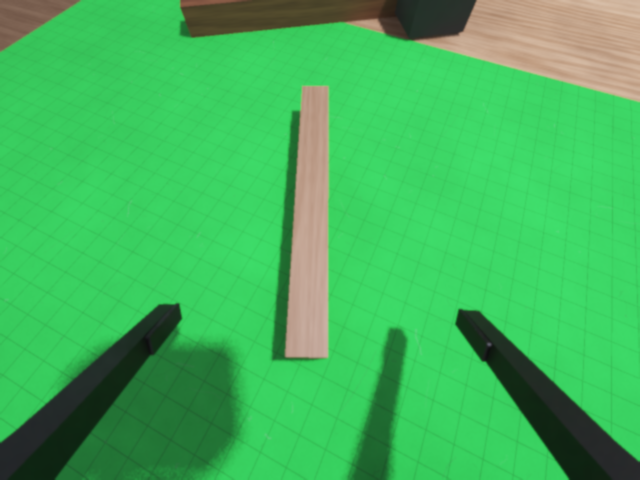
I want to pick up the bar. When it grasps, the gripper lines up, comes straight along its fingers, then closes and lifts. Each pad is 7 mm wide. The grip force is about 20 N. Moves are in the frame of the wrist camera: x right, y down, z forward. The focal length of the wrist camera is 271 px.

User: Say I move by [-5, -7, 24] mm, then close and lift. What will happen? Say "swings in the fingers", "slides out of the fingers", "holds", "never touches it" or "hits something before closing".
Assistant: holds

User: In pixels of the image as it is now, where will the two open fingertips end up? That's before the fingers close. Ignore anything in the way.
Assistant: [197, 281] and [418, 286]

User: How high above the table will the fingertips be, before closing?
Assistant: 18 mm
